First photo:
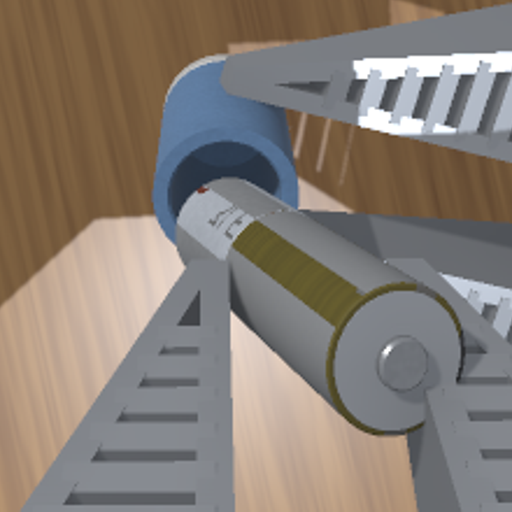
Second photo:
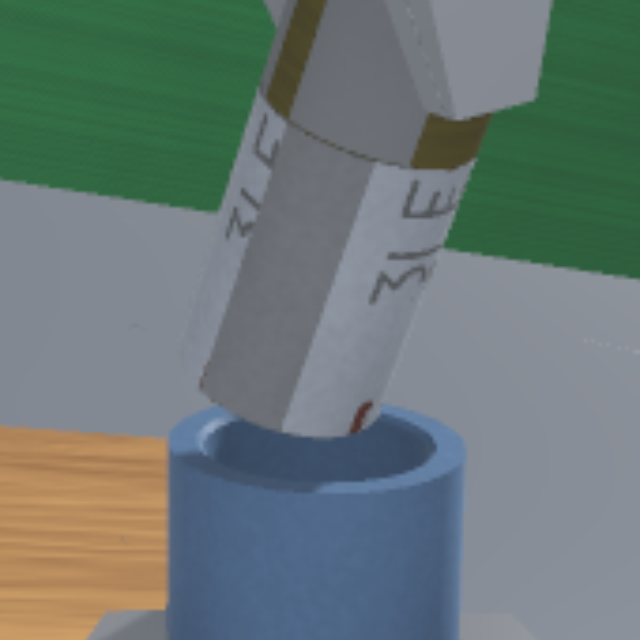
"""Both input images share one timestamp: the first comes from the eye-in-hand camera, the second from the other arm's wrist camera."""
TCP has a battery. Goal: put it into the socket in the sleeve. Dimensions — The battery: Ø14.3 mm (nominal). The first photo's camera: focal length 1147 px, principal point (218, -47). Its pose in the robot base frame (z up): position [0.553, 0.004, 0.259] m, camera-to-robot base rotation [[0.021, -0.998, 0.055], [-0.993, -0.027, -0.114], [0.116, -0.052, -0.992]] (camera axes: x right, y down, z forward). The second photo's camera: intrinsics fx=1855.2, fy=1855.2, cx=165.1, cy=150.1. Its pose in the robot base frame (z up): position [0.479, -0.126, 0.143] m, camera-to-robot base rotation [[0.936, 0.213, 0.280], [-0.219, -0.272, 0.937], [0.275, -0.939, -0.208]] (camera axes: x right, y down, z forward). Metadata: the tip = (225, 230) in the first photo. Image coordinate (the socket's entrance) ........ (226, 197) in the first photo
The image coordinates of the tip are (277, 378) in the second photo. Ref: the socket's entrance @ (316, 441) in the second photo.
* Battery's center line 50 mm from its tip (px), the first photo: (398, 360)
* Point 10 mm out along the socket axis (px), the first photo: (226, 228)
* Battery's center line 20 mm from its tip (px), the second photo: (369, 115)
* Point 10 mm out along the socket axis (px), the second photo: (319, 298)
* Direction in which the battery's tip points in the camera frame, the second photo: [-0.26, 0.87, 0.41]
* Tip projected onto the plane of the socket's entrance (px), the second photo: (276, 444)
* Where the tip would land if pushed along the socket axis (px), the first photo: (225, 216)
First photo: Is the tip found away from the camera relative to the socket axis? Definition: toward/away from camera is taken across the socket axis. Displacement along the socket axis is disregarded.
Yes
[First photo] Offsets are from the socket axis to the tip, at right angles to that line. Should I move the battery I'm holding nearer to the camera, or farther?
I should move it nearer.
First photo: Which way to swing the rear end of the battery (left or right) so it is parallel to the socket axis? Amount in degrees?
Left, 18 degrees
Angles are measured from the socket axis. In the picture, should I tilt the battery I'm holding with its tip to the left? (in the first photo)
No
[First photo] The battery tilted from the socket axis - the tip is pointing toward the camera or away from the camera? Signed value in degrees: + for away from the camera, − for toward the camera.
10
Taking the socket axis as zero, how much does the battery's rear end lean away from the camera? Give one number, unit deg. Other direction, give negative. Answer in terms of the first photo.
-10
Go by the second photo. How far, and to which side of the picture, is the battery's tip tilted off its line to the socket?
16° to the left
